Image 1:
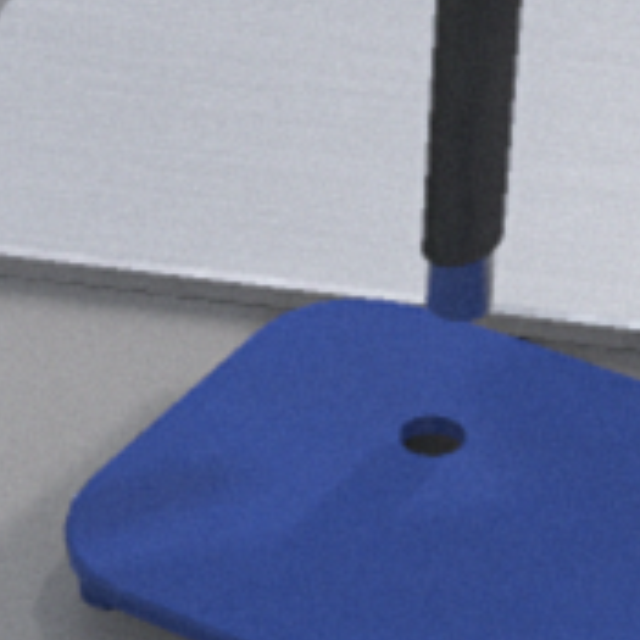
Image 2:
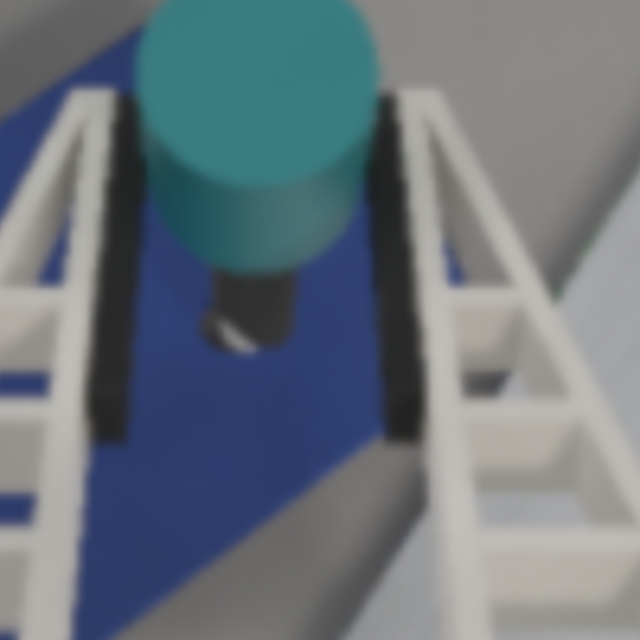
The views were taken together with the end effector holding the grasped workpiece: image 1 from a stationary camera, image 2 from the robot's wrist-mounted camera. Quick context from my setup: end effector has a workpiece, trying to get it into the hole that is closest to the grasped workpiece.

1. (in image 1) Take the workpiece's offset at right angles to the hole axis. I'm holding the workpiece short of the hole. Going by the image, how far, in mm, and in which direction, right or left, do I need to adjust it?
2 mm, left

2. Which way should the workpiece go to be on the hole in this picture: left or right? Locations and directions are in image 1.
left

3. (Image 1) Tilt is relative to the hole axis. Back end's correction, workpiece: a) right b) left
b

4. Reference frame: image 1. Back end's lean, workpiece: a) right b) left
a

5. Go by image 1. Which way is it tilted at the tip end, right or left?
left

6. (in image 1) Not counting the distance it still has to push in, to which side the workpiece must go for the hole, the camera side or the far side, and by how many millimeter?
To the camera side, 3 mm.
